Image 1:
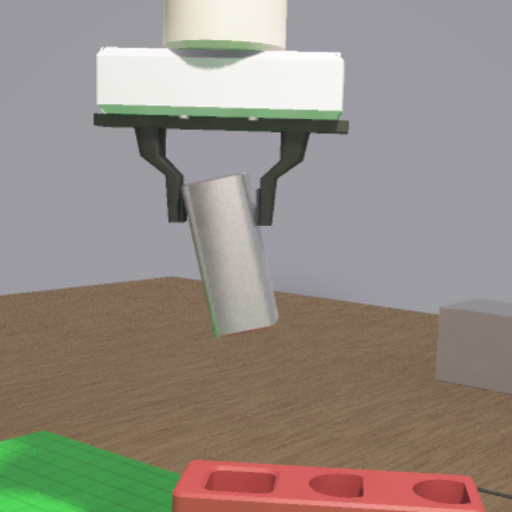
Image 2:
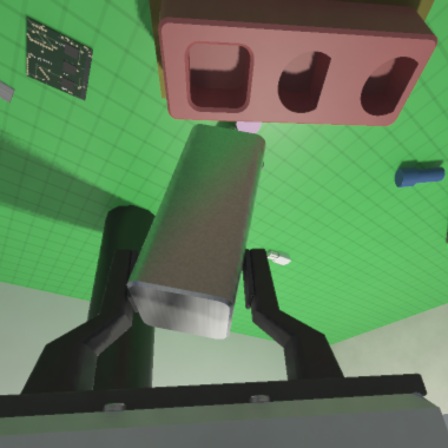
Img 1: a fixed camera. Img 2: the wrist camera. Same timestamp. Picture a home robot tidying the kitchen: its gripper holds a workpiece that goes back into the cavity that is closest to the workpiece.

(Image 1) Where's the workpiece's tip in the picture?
x=247, y=327
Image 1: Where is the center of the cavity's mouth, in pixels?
x=240, y=479
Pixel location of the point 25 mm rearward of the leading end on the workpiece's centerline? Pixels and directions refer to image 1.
x=237, y=280
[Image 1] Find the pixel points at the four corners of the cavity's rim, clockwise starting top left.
x=212, y=466, x=277, y=470, x=271, y=492, x=202, y=488
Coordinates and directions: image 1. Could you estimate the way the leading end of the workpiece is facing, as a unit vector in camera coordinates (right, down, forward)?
[0.20, 0.97, 0.14]
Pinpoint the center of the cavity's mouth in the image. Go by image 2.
x=219, y=80
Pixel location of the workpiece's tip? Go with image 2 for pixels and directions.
x=227, y=160
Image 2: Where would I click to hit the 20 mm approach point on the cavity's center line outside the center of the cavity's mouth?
x=220, y=100
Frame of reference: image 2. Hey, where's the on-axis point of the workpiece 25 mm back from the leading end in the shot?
x=216, y=199
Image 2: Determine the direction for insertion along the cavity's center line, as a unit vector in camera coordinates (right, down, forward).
[-0.07, -0.87, 0.49]
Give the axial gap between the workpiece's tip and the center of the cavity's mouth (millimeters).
80
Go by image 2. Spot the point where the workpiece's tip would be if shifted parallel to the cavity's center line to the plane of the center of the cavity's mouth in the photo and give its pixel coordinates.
x=220, y=66
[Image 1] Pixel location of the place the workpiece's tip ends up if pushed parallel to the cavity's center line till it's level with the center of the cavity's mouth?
x=243, y=474
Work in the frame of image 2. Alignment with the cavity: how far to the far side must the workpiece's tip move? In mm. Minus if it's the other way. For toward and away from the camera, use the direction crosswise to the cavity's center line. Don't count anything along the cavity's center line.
7
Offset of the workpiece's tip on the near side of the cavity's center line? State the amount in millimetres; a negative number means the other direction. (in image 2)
7
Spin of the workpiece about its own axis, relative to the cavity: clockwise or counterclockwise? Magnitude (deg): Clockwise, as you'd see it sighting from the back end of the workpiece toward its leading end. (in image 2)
0.0°
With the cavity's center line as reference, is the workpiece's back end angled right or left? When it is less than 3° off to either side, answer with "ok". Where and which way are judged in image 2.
Left
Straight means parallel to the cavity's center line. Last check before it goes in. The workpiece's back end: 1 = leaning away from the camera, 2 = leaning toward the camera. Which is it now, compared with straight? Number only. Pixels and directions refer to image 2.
2
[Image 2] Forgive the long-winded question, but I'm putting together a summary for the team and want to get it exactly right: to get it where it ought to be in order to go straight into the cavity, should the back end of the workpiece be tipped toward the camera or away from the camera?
Away
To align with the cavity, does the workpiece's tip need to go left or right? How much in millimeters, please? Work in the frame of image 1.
1 mm left
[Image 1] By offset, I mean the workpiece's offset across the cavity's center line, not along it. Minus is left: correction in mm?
-1 mm
